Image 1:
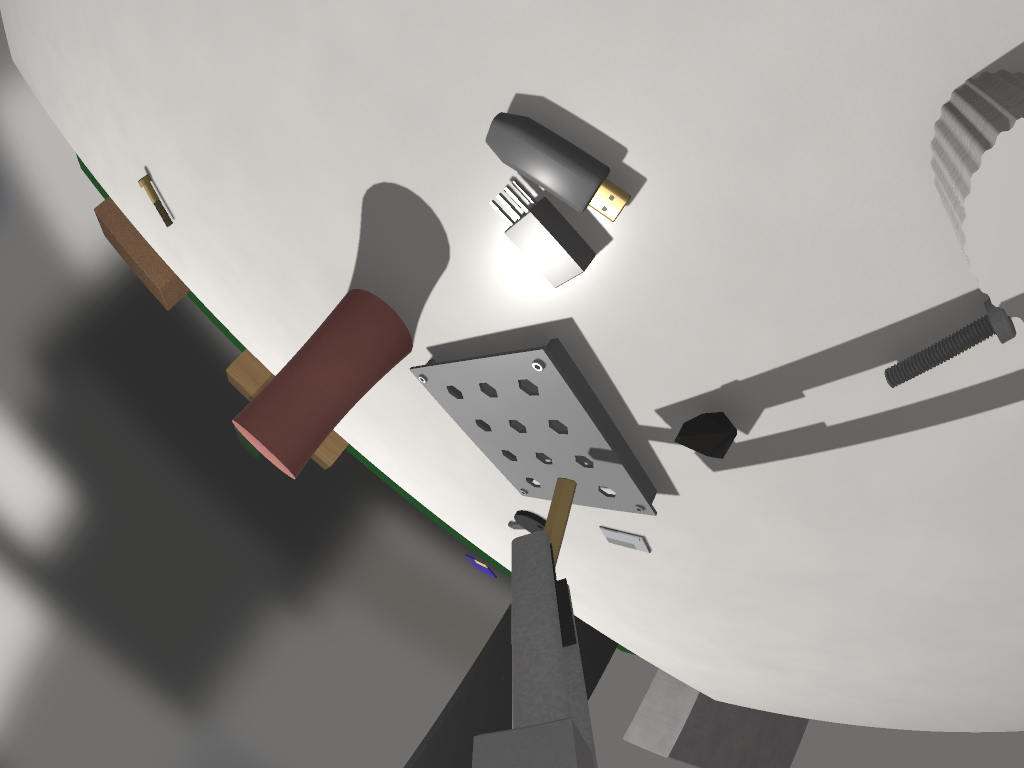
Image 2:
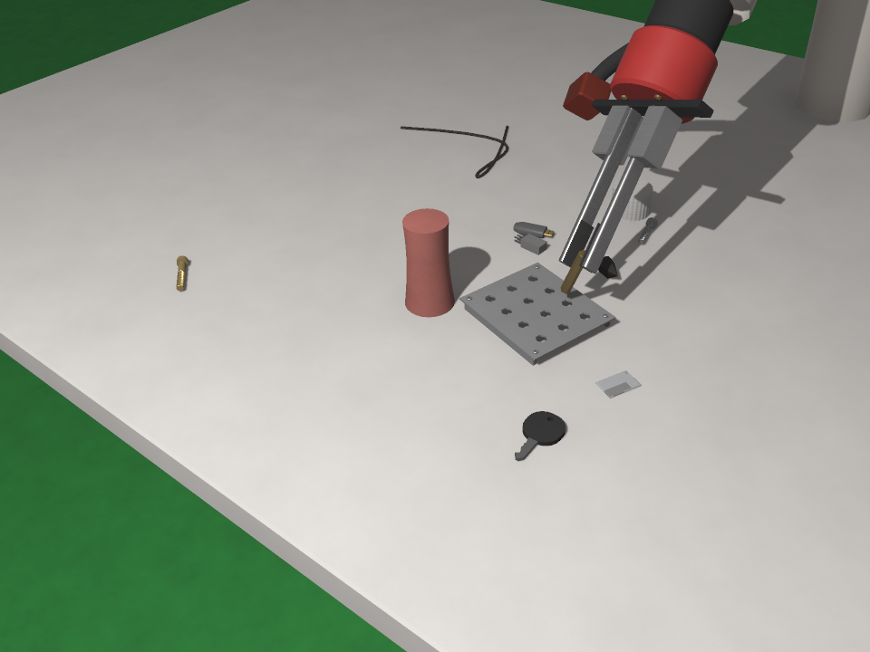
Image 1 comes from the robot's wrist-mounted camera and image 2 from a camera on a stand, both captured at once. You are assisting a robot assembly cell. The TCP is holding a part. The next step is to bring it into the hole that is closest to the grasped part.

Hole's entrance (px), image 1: (584, 461)
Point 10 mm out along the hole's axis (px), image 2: (567, 292)
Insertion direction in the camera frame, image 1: [0.50, -0.70, 0.51]
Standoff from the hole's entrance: 11 mm
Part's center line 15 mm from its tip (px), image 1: (557, 519)

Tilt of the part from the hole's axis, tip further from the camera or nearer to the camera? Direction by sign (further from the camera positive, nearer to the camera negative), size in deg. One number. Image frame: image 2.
16

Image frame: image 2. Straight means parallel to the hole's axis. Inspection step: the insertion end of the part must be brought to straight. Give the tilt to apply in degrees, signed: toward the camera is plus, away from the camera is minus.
16°
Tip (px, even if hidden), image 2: (565, 290)
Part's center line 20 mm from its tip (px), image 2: (573, 274)
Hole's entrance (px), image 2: (567, 303)
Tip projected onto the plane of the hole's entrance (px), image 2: (564, 301)

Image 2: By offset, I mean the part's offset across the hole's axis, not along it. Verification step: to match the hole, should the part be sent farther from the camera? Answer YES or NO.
NO
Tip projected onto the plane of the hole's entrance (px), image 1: (580, 457)

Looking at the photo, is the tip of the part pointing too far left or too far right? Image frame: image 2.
It's pointing too far left.

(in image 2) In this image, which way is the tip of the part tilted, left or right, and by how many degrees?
Left, 15 degrees
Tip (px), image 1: (567, 479)
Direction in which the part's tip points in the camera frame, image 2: [-0.18, 0.53, 0.83]

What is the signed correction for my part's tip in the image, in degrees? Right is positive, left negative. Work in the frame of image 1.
15°

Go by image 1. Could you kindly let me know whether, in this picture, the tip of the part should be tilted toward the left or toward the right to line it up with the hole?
The tip should be tilted toward the right.
